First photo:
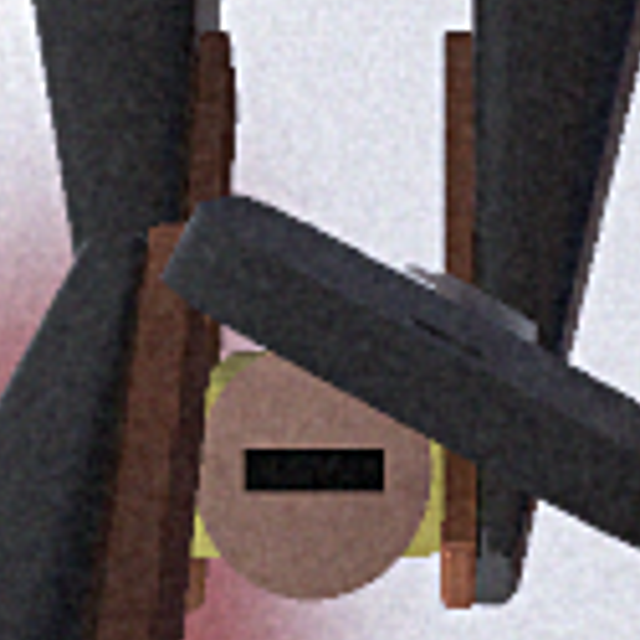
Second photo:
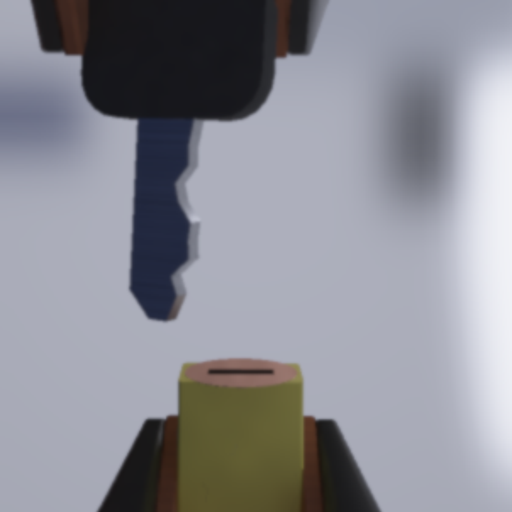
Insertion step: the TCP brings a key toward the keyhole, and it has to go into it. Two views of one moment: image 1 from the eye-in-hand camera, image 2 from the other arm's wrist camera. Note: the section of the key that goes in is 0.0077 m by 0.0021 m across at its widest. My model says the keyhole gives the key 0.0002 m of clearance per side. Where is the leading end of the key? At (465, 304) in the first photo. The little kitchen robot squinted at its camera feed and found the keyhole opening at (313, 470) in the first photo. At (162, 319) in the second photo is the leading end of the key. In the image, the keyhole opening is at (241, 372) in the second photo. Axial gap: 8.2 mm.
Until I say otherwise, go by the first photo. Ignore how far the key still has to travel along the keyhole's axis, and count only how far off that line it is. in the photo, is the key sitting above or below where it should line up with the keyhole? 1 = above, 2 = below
1
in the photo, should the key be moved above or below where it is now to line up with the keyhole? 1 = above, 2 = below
2
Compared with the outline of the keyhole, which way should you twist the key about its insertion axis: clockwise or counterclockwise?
Twist it counterclockwise.
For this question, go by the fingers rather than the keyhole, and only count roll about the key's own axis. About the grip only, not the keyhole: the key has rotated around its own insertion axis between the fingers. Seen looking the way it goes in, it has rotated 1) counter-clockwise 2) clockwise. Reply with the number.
2
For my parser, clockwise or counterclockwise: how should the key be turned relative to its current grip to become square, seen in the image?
counterclockwise
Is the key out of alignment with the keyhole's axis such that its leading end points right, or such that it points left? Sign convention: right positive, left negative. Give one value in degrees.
2
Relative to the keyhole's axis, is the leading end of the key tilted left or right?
Right
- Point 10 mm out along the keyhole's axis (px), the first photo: (303, 492)
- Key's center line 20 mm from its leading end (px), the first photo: (452, 334)
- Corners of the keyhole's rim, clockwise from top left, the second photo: (208, 369), (273, 369), (274, 374), (207, 374)
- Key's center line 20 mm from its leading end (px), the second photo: (170, 139)
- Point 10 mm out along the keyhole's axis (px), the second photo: (241, 290)
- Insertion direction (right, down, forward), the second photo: [-0.01, 1.00, 0.01]
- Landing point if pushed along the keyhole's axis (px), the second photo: (161, 393)
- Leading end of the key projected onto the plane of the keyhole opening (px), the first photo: (464, 296)
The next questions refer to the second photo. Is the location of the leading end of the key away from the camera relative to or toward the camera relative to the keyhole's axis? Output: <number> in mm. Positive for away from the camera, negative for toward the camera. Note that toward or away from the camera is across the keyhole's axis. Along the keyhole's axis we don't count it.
-9.0
